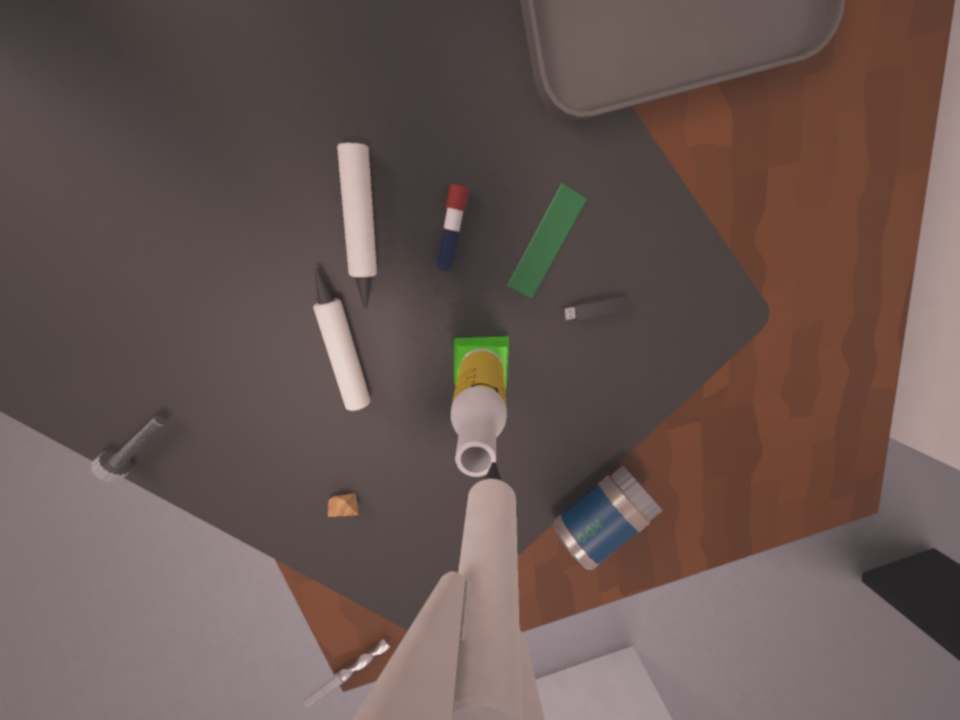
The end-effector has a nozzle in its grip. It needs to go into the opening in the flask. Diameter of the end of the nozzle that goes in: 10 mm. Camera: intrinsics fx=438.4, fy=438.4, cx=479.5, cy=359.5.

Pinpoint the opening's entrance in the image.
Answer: (475, 459)
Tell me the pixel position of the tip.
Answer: (493, 463)
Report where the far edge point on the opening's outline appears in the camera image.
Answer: (475, 472)
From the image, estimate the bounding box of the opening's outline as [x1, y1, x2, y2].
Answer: [460, 446, 490, 472]
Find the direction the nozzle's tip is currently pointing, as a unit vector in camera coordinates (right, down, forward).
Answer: [0.06, -0.35, 0.94]
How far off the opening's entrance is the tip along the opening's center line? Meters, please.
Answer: 0.0119 m
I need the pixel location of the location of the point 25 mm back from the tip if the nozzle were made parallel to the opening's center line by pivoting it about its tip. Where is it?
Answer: (493, 505)
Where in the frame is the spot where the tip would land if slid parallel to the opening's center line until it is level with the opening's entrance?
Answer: (493, 448)
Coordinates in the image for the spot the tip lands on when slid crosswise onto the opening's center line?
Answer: (474, 476)
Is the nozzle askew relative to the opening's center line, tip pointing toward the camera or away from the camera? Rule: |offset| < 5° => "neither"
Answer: neither
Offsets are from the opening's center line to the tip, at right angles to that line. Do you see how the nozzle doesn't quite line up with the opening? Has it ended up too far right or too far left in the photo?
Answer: It's ended up too far right.
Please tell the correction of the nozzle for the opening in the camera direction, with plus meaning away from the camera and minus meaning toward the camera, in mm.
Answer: +5.9 mm
